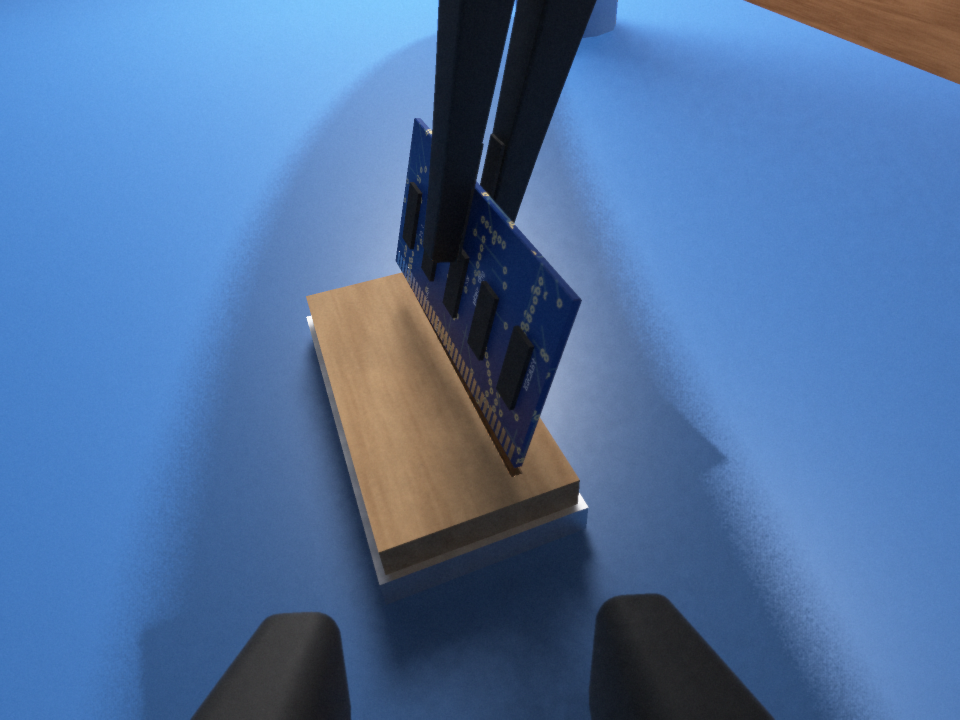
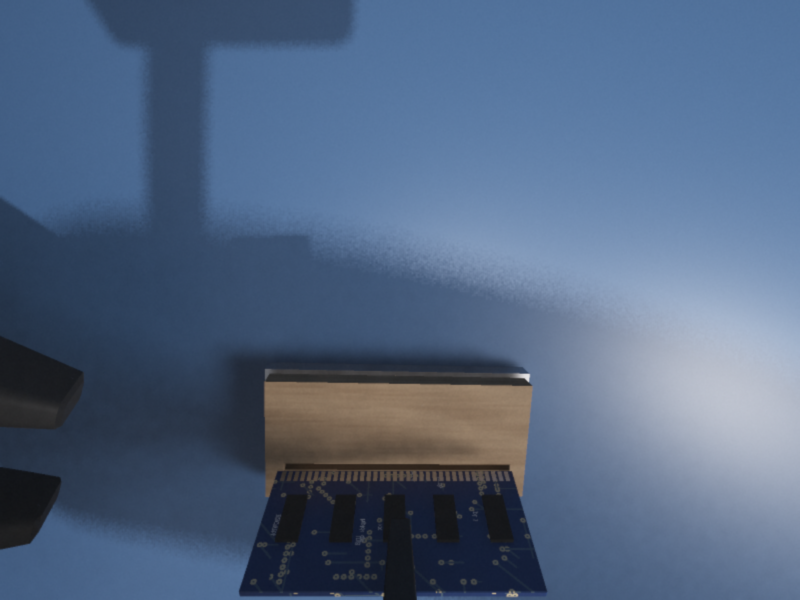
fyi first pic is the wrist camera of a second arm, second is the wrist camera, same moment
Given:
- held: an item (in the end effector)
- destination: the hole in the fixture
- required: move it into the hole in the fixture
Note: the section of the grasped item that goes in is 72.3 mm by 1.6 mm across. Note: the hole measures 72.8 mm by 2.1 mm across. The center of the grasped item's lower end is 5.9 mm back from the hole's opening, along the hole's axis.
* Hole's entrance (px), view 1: (454, 359)
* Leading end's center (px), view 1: (447, 346)
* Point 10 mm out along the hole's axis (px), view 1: (450, 325)
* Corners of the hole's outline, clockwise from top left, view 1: (409, 283), (416, 281), (519, 468), (509, 472)
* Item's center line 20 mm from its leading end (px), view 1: (463, 270)
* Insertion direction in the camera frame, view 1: [0.05, 0.76, 0.65]
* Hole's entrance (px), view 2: (398, 467)
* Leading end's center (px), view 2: (394, 472)
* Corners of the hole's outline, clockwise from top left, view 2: (287, 464), (506, 464), (505, 470), (287, 470)
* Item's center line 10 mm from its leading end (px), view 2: (394, 498)
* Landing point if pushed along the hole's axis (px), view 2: (393, 462)
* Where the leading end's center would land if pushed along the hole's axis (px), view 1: (450, 366)
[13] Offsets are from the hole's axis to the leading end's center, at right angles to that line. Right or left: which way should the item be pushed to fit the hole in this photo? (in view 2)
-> It should be pushed to the right.
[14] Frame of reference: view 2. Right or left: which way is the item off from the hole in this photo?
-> It's off to the left.
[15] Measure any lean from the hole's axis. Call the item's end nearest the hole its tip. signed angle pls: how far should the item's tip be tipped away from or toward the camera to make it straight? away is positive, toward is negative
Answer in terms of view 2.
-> +14°
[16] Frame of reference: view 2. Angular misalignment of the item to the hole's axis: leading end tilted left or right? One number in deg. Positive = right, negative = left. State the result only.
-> 5
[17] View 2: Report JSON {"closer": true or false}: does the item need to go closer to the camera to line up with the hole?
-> {"closer": false}
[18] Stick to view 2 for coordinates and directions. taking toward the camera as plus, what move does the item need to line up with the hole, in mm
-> -1.9 mm
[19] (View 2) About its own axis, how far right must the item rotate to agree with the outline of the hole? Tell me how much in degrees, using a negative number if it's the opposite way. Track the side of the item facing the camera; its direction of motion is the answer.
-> 3
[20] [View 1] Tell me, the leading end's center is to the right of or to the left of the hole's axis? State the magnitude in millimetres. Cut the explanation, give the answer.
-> 1.2 mm left
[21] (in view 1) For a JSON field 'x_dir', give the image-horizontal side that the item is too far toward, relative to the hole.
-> left
